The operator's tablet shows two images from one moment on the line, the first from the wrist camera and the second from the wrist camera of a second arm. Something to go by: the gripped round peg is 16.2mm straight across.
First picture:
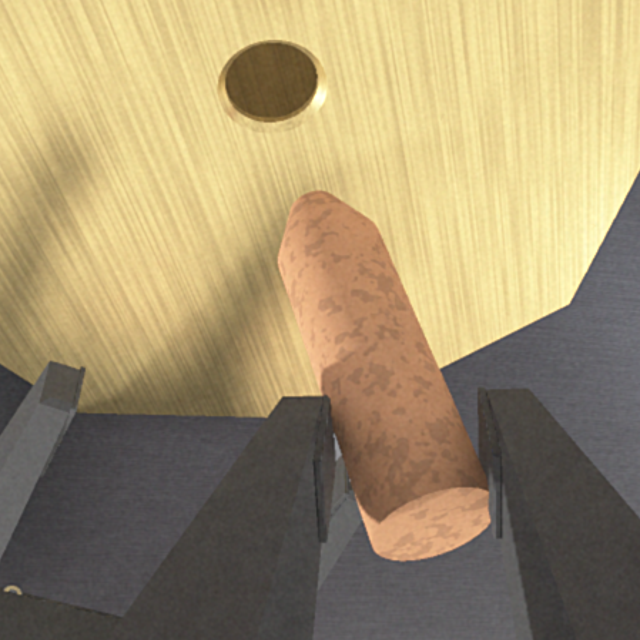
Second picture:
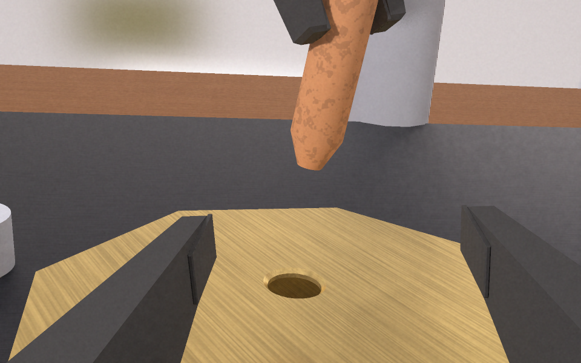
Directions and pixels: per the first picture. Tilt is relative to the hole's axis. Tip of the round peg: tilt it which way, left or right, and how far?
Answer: 8° to the right
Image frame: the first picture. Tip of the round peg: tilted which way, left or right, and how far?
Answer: 8° to the left
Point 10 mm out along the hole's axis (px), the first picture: x=277, y=121
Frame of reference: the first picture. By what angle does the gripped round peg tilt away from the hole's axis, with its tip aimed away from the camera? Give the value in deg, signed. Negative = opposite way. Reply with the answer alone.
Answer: -2
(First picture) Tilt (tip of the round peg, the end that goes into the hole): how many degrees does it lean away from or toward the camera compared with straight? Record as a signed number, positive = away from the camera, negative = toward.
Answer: -2°
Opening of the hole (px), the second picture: x=294, y=282
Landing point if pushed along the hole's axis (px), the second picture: x=299, y=276
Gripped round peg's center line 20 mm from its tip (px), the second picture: x=324, y=102
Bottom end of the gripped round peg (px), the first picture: x=313, y=209
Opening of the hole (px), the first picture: x=272, y=88
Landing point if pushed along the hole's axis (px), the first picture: x=290, y=71
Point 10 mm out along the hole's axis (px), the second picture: x=297, y=254
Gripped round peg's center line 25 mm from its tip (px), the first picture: x=358, y=325
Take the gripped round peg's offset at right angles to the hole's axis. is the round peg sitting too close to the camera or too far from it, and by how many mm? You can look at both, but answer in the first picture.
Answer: too close to the camera, 3.0 mm
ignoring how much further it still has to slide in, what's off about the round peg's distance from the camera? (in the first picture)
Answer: it's too close
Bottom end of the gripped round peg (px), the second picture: x=309, y=165
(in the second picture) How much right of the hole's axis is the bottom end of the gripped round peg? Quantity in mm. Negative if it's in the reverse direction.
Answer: 1.4
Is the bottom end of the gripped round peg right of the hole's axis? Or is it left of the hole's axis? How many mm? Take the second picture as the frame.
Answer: 1.4 mm right
